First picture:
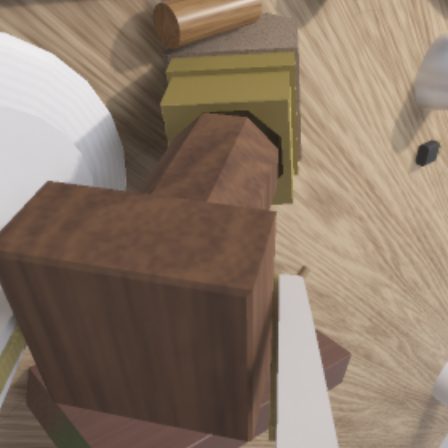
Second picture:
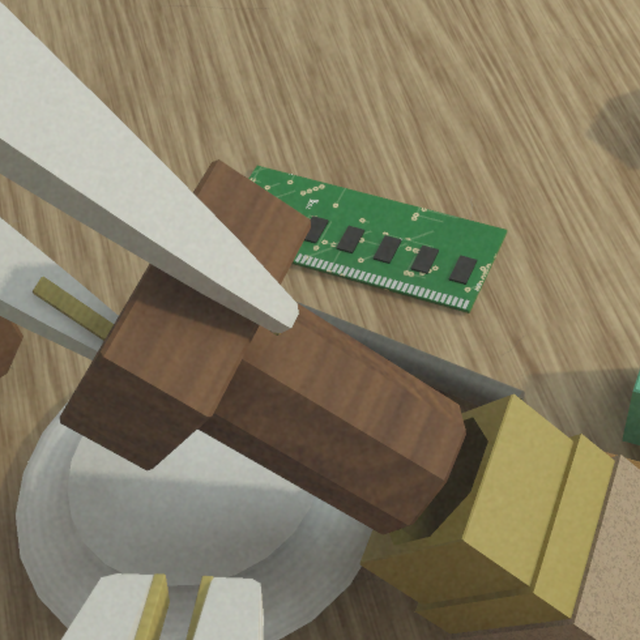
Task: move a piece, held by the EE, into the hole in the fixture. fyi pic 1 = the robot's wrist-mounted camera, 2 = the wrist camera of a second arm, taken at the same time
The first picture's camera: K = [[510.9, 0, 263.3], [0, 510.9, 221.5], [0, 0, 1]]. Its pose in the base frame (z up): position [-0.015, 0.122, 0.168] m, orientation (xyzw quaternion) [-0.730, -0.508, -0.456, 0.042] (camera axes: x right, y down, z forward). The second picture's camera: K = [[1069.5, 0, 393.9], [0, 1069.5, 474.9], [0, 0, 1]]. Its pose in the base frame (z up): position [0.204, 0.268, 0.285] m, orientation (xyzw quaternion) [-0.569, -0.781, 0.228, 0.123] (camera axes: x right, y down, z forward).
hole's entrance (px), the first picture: (231,158)
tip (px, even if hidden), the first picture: (227,160)
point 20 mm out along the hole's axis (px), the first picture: (225,190)
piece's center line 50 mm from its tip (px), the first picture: (181,256)
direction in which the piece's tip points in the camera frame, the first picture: [0.20, -0.62, 0.76]
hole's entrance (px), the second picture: (433,480)
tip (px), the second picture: (424,472)
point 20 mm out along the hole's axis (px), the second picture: (375,439)
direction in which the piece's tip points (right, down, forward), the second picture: [0.82, 0.49, 0.29]
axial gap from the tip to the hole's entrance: 2.9 mm
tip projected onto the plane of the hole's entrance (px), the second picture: (432,478)
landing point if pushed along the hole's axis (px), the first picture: (228,155)

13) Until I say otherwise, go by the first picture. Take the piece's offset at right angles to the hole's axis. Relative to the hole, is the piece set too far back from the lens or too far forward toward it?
Too far forward toward the lens, 0.8 mm.

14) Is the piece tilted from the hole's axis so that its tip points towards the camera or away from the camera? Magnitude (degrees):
towards, 2°

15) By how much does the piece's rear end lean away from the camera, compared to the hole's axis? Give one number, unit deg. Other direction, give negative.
2

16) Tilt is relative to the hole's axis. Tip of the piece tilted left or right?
Right

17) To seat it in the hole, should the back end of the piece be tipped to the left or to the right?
right
